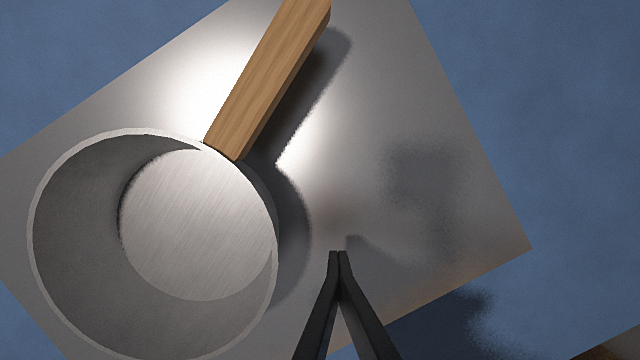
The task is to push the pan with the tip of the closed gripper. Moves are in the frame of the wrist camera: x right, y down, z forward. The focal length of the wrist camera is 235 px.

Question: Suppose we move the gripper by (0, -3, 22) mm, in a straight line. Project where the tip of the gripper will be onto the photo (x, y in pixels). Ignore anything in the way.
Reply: (335, 250)

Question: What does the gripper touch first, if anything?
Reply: Nothing
